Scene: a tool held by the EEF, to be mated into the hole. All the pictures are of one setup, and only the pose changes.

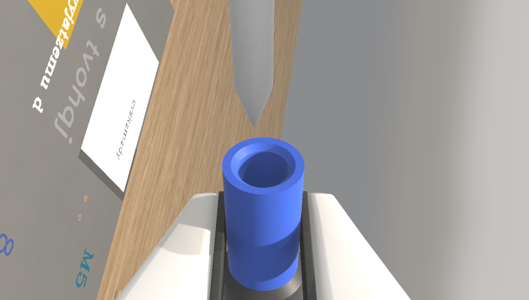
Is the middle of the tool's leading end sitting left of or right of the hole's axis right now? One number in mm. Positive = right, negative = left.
-1.4
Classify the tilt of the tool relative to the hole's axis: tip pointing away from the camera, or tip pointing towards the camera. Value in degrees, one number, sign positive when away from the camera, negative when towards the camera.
8
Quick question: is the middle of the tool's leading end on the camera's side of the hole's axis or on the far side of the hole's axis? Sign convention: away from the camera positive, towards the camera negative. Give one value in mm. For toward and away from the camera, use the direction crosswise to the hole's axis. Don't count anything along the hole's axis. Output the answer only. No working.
1.0

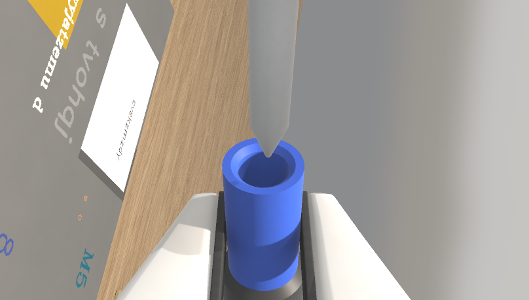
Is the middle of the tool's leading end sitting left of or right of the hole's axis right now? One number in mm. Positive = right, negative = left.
0.7
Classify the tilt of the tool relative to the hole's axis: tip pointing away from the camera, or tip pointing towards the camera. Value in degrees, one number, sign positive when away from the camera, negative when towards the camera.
13
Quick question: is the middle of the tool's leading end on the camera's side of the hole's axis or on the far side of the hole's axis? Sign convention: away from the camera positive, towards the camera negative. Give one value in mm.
-2.6

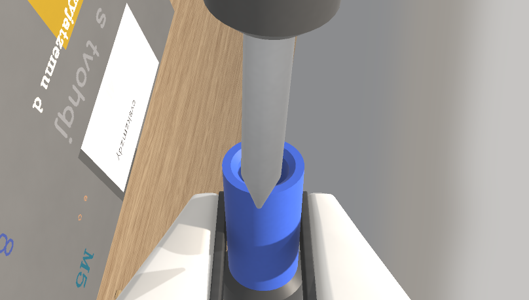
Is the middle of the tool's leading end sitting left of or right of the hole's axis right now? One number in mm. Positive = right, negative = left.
-0.7
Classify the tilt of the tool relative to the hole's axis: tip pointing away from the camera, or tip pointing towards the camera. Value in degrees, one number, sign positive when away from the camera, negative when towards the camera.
7
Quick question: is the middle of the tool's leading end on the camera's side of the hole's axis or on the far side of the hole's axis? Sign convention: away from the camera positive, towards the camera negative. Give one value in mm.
-9.3

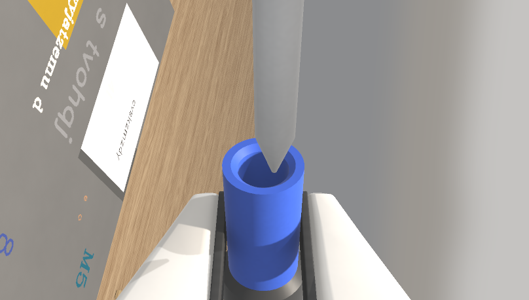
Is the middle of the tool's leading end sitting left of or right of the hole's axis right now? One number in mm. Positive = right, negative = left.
1.7
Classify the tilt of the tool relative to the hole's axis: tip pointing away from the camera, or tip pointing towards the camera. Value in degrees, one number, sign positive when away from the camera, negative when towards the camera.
9
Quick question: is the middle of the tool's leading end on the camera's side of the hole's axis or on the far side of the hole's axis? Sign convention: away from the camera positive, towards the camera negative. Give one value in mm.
-6.0

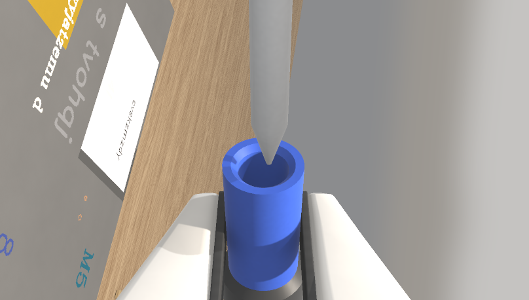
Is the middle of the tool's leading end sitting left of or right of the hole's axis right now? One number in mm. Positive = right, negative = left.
0.9
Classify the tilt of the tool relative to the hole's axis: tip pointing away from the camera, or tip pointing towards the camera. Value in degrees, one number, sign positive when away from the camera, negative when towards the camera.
0
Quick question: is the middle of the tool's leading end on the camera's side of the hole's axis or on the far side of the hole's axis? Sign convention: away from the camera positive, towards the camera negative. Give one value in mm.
-0.4
